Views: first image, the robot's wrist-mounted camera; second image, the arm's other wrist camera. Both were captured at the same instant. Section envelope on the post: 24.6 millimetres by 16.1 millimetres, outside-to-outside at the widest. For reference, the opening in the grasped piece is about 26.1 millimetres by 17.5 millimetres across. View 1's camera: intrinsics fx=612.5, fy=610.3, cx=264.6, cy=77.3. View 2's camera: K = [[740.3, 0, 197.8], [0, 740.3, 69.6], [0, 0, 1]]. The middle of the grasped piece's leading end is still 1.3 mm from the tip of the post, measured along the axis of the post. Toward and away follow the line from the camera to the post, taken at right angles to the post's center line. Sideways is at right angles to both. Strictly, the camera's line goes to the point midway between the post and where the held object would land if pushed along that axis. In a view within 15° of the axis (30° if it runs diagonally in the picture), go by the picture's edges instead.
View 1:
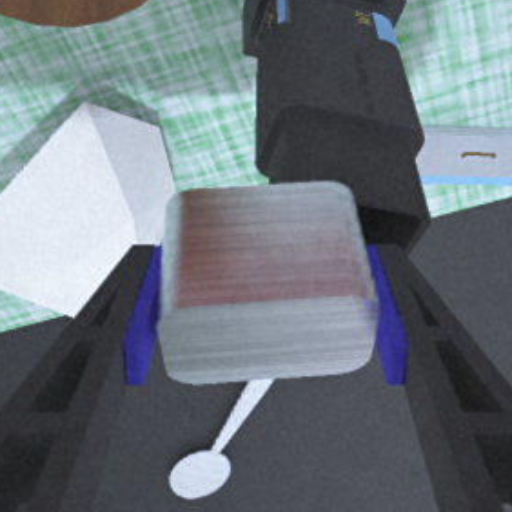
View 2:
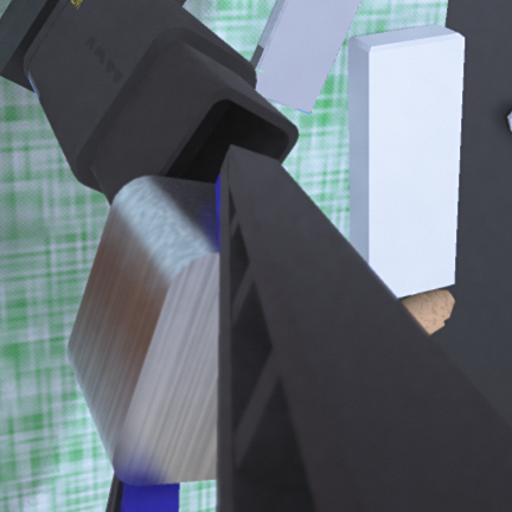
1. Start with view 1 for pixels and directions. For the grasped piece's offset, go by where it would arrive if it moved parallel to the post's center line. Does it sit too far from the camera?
No.
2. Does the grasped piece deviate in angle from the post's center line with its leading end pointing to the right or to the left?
Left
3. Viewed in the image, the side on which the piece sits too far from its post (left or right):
Left
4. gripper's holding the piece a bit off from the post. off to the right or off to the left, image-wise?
to the left
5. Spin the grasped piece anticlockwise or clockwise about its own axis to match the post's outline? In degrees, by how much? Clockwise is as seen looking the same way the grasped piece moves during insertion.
Clockwise, 16 deg
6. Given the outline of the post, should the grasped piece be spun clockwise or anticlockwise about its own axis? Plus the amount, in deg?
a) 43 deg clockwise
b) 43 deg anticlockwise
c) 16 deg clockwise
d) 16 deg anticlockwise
c
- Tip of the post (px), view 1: (348, 232)
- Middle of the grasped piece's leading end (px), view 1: (260, 226)
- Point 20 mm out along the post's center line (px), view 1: (363, 346)
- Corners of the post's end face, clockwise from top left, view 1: (293, 188), (436, 215), (397, 271), (265, 248)
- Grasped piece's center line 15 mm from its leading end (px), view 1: (267, 310)
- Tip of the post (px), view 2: (213, 181)
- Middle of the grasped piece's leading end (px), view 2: (160, 278)
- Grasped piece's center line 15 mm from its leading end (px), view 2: (206, 346)
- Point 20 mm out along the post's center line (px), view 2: (282, 268)
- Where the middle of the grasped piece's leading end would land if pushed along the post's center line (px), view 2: (157, 272)
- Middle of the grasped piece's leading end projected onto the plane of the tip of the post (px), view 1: (260, 220)
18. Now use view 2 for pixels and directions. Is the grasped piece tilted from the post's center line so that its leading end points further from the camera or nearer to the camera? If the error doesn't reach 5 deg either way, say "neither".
neither
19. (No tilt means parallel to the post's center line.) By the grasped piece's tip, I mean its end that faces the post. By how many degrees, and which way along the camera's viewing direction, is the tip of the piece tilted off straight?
2° away from the camera
